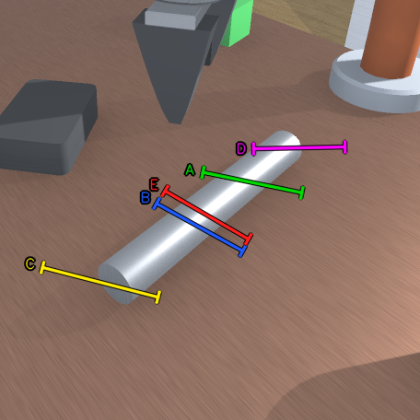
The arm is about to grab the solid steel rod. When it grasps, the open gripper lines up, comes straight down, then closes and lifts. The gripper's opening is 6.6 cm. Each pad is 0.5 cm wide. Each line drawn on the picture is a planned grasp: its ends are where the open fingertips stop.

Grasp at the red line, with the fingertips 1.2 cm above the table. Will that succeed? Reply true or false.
true
